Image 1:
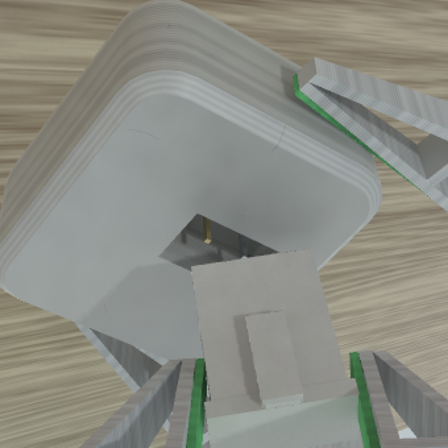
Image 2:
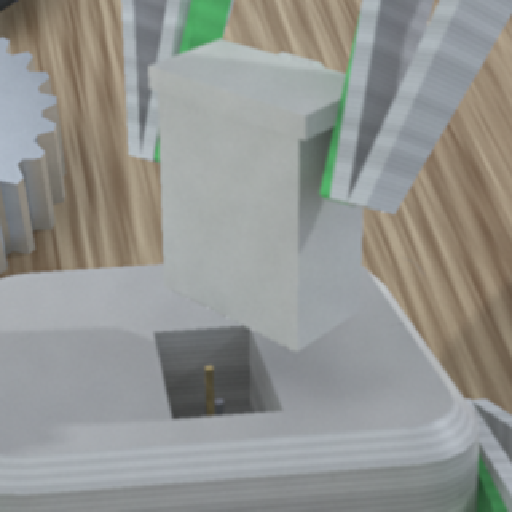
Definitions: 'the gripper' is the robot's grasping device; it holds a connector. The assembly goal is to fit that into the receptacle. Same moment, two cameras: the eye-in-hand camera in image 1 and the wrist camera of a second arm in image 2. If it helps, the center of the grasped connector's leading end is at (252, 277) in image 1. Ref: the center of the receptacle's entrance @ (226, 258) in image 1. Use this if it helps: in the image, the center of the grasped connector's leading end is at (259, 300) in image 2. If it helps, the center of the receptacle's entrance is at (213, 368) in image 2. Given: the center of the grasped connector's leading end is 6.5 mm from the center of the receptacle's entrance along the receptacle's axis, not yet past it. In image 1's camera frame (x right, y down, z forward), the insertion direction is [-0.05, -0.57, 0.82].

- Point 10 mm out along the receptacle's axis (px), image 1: (231, 316)
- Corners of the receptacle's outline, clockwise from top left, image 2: (153, 332), (249, 325), (283, 411), (172, 419)
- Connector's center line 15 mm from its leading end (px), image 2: (259, 142)
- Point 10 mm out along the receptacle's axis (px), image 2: (210, 263)
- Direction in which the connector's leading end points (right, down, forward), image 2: [0.05, 0.94, 0.33]
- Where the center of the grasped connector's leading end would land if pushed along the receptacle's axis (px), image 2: (260, 368)
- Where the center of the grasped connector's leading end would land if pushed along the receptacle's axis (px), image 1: (248, 240)
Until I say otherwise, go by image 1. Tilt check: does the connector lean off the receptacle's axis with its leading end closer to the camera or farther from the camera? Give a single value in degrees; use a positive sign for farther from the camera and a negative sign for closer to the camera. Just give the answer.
-4
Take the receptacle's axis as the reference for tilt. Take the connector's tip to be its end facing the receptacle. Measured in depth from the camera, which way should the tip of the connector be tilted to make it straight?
Away from the camera
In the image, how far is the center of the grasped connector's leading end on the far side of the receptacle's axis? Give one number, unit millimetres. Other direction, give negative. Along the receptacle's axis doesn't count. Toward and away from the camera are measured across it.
-3
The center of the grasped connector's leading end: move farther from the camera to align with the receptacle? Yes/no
Yes
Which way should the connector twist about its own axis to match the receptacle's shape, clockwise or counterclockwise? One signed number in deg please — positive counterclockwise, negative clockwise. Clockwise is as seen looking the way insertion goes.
-39
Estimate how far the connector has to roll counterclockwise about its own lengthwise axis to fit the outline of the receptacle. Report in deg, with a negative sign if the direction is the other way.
-39
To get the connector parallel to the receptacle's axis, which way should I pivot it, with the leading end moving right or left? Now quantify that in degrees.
5° right
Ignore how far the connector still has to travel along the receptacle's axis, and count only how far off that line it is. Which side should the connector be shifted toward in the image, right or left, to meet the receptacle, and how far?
Left, 3 mm
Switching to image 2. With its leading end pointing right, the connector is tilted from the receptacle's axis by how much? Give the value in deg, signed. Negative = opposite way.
-1
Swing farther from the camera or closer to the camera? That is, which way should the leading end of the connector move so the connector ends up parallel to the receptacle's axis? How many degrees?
6° closer
